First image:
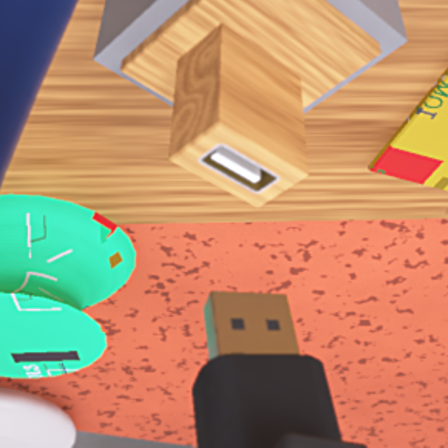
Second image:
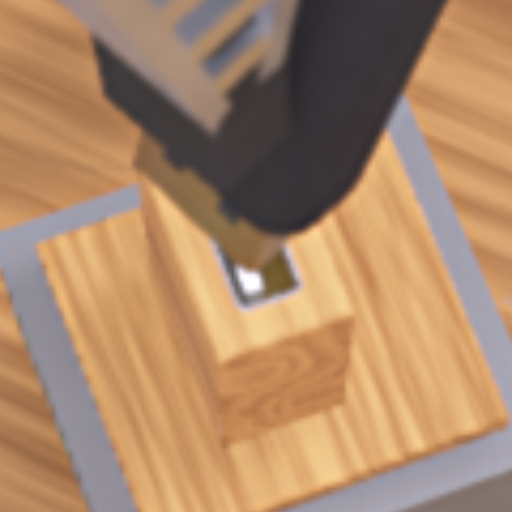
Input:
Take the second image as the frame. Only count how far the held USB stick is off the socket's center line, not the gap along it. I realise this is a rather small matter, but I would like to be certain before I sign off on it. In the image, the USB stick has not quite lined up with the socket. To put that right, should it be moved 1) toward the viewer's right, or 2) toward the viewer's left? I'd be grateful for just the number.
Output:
1
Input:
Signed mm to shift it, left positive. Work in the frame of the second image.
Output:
-2 mm
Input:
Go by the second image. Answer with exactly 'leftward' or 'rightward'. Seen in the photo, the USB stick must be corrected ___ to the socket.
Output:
rightward
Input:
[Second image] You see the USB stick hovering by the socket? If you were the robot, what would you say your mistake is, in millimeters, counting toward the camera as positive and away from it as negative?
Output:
+6 mm
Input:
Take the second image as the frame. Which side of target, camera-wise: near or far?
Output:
Near.
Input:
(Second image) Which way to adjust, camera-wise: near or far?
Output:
Far.
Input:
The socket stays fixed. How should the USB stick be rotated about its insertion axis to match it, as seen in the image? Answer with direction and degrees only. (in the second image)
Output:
clockwise 25 degrees
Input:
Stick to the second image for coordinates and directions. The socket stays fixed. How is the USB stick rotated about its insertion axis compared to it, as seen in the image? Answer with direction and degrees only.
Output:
counterclockwise 25 degrees
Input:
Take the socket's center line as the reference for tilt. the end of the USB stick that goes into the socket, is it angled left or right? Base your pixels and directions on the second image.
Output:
left
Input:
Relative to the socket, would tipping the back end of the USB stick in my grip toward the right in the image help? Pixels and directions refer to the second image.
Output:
No
